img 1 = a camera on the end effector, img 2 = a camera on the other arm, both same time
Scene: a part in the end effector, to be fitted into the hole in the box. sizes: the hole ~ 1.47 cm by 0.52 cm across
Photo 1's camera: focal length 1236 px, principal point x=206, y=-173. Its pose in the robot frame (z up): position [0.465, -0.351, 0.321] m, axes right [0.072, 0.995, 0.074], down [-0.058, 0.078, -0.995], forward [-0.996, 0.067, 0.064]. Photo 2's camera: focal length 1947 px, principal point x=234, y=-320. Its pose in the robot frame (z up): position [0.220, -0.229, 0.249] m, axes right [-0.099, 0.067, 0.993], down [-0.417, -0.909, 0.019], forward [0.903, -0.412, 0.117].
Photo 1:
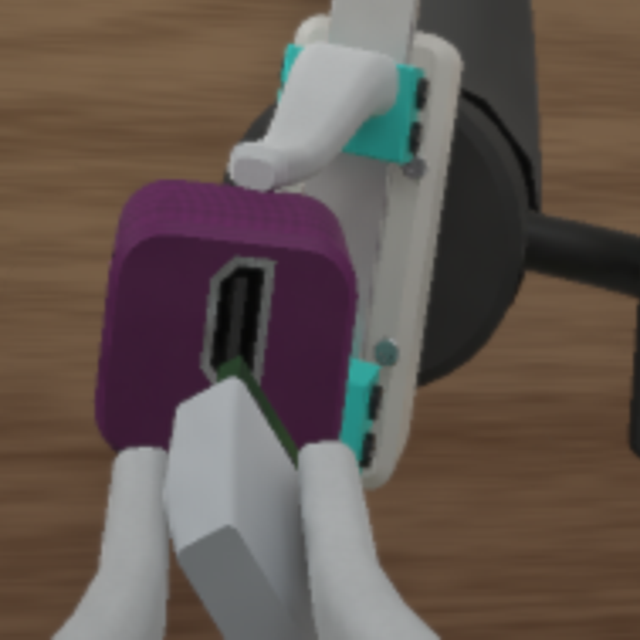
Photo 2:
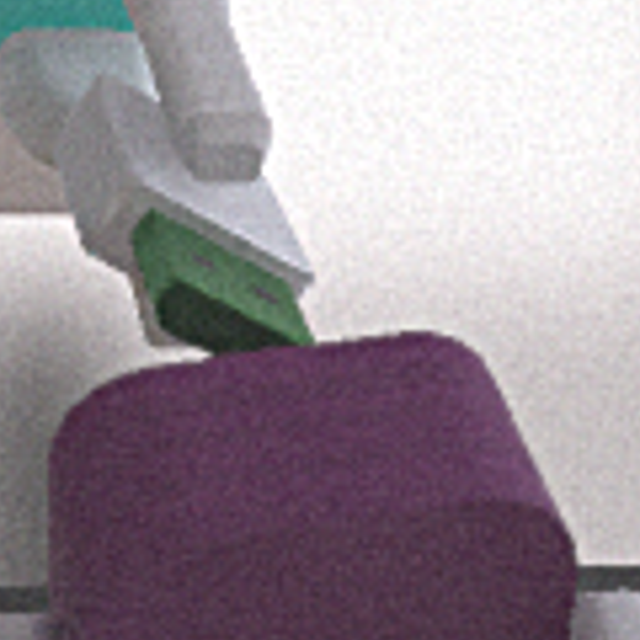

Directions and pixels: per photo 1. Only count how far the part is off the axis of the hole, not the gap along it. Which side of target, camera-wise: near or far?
Far.

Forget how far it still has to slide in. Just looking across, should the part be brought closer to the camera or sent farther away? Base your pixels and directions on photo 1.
closer

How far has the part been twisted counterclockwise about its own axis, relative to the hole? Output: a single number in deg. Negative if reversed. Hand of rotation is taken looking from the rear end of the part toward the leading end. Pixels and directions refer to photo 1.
37.6

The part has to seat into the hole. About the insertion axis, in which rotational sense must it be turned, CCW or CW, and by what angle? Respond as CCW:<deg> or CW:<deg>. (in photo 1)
CW:37.6

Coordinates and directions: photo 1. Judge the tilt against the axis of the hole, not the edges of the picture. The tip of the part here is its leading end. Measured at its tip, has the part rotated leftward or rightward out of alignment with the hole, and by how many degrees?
Rightward, 3.9°
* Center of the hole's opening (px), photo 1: x=236, y=326
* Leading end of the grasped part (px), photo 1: x=256, y=418
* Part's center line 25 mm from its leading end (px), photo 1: x=248, y=576
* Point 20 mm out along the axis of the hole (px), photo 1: x=241, y=413
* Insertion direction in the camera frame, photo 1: [0.00, -0.05, 1.00]
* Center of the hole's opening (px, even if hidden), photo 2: x=322, y=498
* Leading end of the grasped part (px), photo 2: x=230, y=335
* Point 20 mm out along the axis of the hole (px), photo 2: x=256, y=305
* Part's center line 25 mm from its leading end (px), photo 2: x=158, y=158
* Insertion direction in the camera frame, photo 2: [0.21, 0.36, -0.91]
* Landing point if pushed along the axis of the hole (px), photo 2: x=276, y=480
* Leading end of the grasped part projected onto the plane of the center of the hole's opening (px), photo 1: x=251, y=354
